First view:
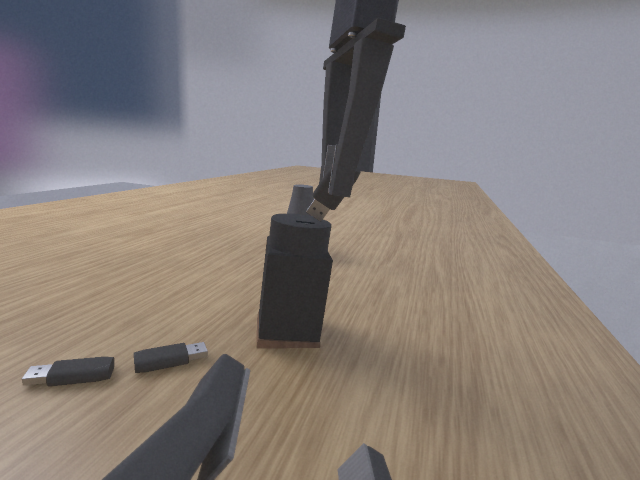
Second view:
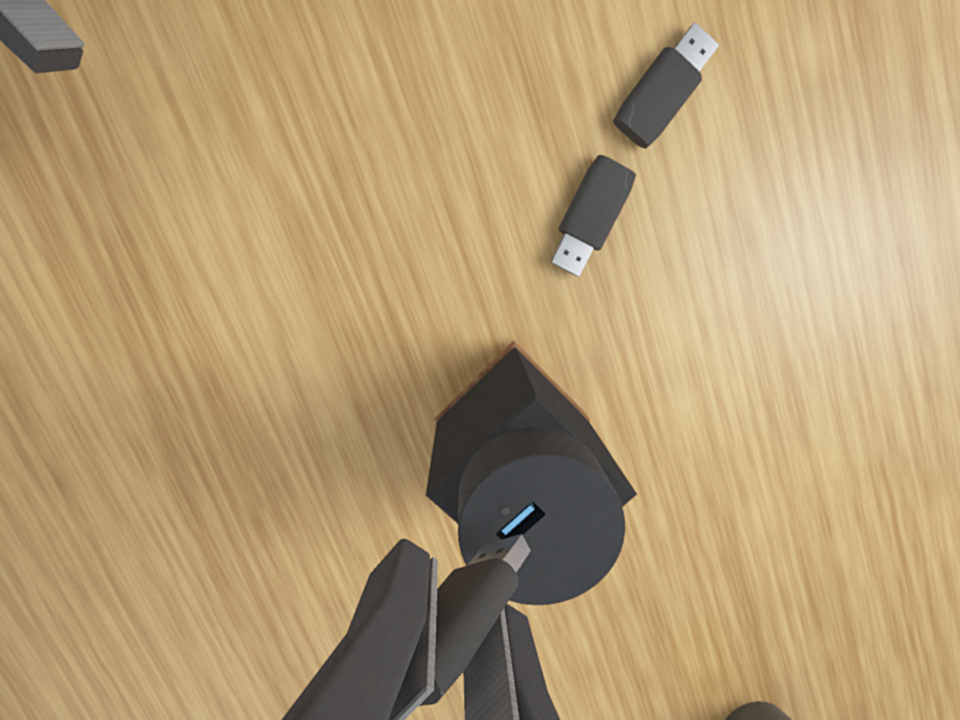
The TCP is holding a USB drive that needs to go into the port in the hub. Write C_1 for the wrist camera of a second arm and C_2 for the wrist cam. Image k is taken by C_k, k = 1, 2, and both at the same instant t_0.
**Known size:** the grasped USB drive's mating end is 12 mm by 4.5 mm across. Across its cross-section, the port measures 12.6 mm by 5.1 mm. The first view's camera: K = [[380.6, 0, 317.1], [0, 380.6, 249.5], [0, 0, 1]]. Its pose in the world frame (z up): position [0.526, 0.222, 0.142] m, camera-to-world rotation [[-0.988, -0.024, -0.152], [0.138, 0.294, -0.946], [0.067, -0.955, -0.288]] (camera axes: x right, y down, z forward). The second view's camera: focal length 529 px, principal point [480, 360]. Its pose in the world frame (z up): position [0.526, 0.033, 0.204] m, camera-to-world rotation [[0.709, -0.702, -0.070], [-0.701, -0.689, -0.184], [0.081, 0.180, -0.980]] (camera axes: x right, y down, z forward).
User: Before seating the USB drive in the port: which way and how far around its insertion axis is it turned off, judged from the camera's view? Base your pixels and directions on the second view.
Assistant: clockwise 12°
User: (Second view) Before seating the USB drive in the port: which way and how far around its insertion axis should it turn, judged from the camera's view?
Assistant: counterclockwise 12°
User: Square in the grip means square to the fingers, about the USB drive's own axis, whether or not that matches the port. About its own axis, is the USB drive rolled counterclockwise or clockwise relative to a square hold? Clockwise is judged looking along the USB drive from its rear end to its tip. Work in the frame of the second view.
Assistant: Clockwise
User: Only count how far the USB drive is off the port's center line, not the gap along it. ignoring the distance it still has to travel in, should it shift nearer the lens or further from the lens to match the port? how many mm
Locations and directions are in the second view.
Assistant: nearer the lens, 2.5 mm
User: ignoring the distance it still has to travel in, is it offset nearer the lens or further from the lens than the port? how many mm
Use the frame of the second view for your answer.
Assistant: further from the lens, 2.5 mm
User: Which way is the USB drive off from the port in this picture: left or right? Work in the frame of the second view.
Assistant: left
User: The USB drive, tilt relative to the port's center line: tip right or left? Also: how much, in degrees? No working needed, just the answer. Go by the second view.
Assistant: Right, 29 deg
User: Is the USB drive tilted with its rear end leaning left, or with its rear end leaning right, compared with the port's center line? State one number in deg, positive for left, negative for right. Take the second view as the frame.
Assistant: 29
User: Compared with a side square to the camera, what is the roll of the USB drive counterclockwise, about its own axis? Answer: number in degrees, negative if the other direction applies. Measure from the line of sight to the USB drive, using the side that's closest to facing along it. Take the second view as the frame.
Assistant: -28
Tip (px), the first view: [313, 216]
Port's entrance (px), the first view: [305, 222]
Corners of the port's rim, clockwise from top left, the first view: [295, 220], [314, 222], [315, 224], [296, 222]
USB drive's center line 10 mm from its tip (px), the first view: [321, 204]
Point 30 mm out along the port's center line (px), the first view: [311, 177]
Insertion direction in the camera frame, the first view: [-0.14, 0.95, 0.28]
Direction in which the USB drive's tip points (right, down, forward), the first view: [-0.53, 0.71, 0.46]
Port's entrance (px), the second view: [520, 524]
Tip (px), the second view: [506, 547]
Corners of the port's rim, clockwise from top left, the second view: [494, 534], [532, 500], [546, 514], [509, 547]
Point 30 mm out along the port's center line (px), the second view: [536, 608]
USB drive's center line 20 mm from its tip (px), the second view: [466, 602]
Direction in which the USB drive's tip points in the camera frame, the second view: [0.45, -0.25, 0.85]
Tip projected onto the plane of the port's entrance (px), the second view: [505, 536]
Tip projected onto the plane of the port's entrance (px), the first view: [312, 223]
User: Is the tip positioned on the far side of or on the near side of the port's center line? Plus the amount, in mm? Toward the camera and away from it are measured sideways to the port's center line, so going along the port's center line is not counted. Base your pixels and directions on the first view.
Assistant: Far side, 0.3 mm
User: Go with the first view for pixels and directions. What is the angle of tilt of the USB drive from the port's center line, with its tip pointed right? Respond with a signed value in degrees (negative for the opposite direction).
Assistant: -25
